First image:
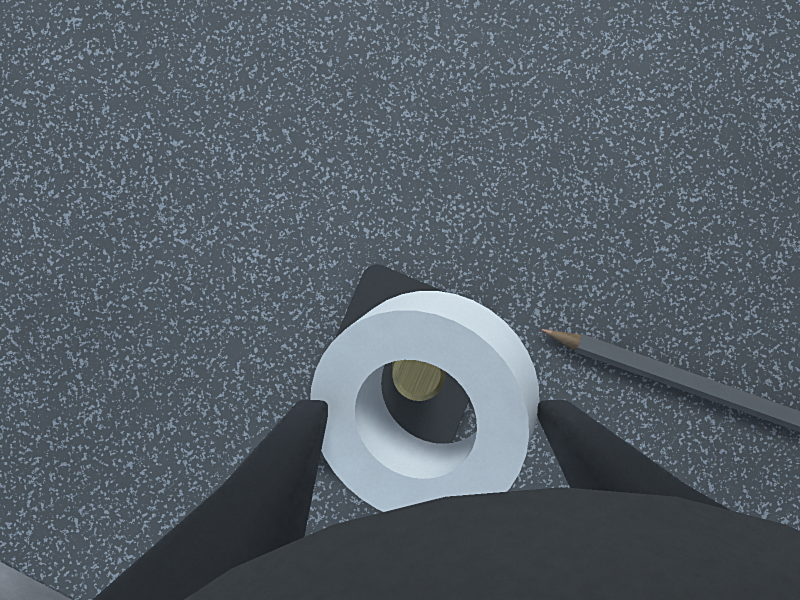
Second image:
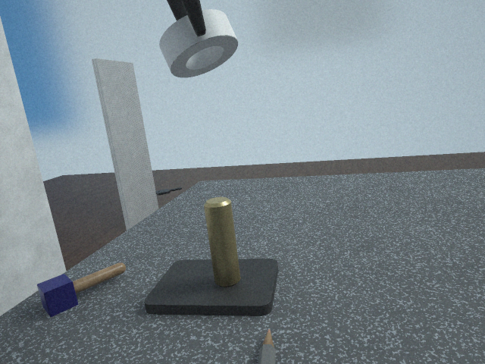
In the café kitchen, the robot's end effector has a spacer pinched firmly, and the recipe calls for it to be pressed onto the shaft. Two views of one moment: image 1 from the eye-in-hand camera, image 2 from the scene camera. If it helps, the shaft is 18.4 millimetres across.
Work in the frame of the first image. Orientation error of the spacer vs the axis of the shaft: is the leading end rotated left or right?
Right
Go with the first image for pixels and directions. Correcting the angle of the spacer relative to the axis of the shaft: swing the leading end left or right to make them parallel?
Left
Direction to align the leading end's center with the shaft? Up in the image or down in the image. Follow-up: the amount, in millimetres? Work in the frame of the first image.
Down, 4 mm
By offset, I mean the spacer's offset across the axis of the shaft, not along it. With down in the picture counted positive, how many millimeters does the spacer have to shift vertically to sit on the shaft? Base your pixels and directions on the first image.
4 mm
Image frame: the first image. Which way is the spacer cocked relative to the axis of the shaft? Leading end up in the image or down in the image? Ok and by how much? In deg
Up, 15.0°
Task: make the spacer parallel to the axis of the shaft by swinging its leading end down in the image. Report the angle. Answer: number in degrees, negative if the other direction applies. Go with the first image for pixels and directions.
15.0
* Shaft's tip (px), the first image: [419, 374]
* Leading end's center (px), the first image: [435, 390]
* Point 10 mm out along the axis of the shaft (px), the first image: [420, 377]
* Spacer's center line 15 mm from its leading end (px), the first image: [416, 417]
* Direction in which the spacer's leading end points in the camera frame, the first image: [0.31, -0.23, 0.92]
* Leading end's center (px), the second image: [205, 58]
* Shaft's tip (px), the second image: [217, 200]
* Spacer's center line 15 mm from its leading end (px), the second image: [194, 36]
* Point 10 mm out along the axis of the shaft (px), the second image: [215, 185]
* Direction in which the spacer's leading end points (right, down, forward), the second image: [0.42, 0.91, -0.03]
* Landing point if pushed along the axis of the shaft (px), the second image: [223, 199]
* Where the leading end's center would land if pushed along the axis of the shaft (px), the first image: [418, 362]
